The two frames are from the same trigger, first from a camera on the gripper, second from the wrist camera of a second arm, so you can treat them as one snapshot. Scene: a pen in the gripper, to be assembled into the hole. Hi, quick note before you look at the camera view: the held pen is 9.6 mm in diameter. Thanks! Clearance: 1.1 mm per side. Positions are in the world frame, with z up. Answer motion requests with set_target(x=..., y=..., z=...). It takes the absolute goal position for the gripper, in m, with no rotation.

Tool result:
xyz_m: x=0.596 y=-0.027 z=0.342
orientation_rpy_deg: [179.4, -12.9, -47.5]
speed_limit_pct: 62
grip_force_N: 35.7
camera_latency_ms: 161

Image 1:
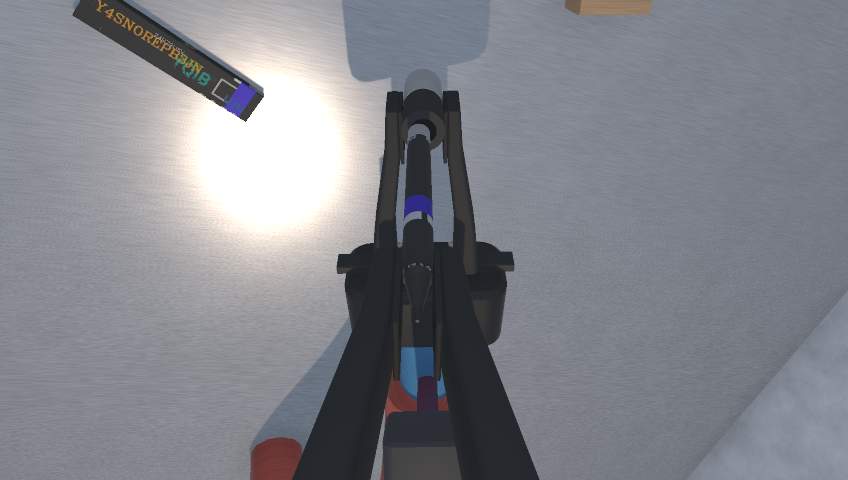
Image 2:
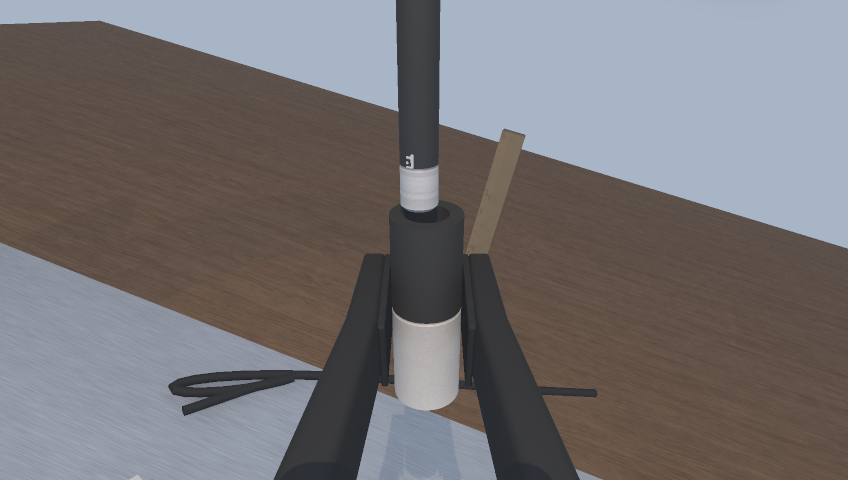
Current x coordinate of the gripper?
0.596
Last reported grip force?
35.7 N
